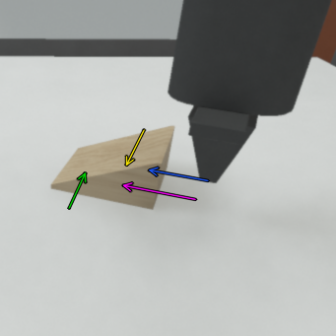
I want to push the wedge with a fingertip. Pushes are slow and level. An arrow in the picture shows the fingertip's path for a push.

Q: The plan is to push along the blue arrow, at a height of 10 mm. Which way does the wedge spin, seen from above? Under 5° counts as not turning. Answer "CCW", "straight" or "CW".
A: straight
